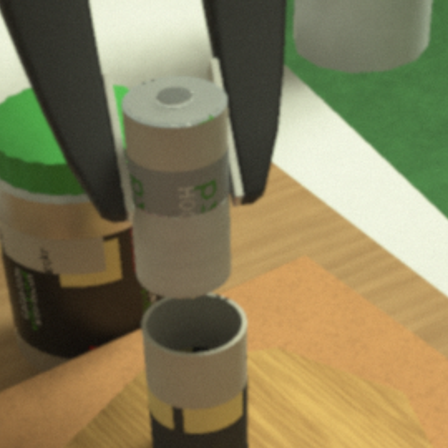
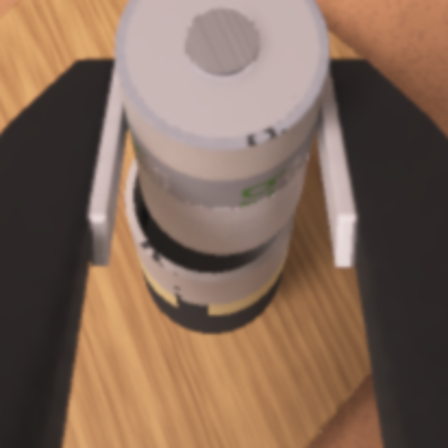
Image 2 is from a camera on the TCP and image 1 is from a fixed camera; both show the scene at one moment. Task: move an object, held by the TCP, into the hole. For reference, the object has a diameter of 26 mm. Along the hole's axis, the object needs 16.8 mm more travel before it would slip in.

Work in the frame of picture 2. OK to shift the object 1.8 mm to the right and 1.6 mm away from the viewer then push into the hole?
No. That move goes the wrong way. Shift the object 1.8 mm to the left and 1.6 mm away from the viewer. Then guide it straight in.
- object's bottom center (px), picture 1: (184, 271)
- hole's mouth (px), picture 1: (194, 322)
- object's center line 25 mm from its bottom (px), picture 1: (179, 190)
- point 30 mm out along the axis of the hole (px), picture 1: (189, 231)
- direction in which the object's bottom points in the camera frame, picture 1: [0.03, 0.70, 0.71]
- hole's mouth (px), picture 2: (211, 193)
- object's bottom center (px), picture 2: (221, 172)
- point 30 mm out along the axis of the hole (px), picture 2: (209, 134)
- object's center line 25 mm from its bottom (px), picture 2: (222, 117)
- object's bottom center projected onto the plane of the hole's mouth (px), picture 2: (221, 202)
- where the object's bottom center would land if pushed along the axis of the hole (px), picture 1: (186, 320)
